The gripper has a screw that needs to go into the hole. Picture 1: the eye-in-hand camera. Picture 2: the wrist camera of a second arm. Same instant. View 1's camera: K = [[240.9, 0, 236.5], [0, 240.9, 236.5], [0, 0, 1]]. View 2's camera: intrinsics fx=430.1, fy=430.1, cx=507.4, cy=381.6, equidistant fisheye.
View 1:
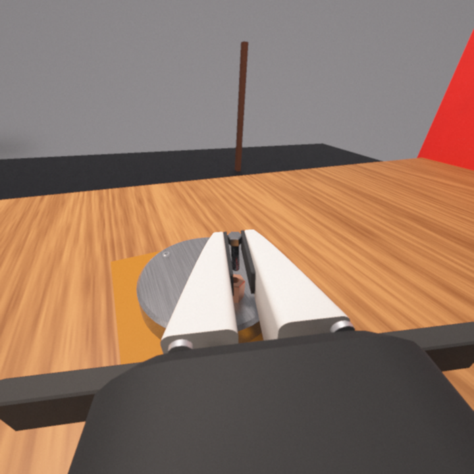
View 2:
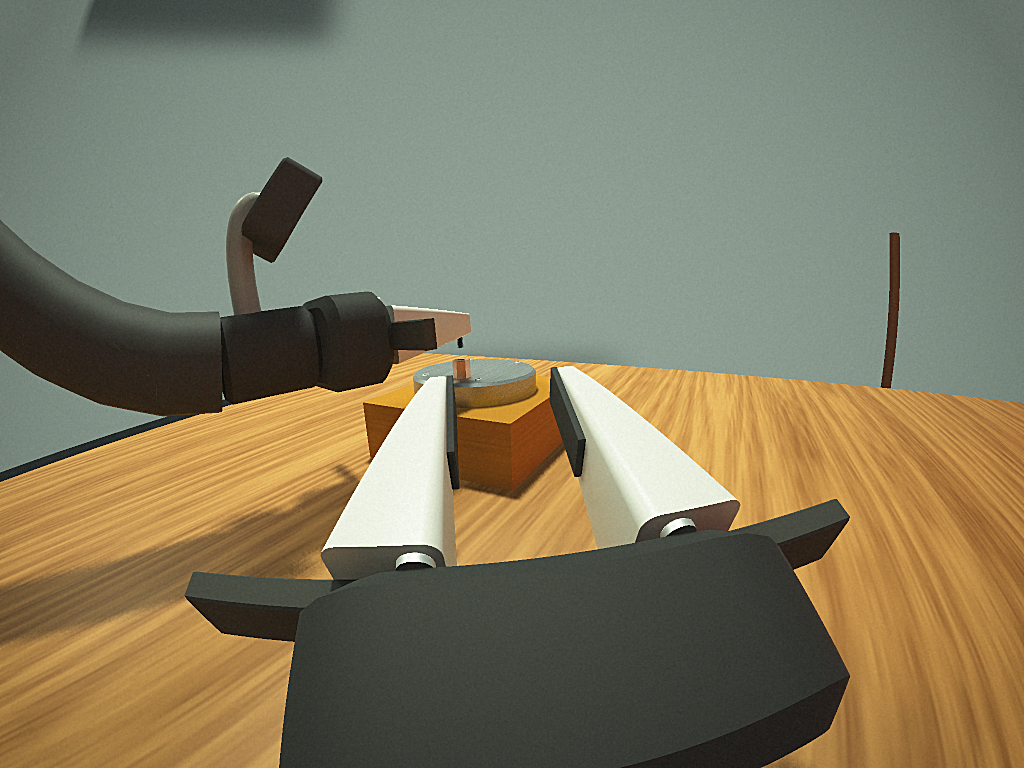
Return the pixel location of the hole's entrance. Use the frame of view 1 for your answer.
(234, 279)
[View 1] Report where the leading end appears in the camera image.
(235, 268)
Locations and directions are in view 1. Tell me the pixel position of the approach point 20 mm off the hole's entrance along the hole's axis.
(236, 247)
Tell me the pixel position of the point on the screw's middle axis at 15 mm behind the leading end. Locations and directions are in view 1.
(234, 243)
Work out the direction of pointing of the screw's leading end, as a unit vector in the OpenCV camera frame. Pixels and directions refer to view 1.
[0.02, 0.84, 0.54]
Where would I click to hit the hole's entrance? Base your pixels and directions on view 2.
(461, 359)
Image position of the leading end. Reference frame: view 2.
(460, 347)
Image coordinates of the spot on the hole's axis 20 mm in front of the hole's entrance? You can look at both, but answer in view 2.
(459, 327)
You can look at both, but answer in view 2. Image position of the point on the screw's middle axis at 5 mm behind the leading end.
(459, 339)
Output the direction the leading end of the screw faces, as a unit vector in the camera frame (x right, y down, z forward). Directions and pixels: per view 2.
[0.09, 0.98, 0.18]
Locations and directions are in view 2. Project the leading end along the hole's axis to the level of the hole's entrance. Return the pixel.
(461, 359)
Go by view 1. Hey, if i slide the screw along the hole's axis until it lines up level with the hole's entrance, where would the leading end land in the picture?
(235, 279)
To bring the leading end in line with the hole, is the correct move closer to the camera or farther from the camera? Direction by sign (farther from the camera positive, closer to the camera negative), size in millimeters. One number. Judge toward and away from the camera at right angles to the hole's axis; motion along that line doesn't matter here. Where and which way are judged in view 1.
0.0
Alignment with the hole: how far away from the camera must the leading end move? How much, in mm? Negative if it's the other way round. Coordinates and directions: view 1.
0.0
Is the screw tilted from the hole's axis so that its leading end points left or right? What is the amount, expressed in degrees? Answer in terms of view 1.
Right, 4°
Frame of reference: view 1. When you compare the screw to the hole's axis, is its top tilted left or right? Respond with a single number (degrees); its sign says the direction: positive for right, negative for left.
-4
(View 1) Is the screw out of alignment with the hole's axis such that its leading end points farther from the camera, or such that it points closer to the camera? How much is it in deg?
Farther, 1°
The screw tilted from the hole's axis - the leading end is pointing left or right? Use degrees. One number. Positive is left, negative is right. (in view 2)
-3
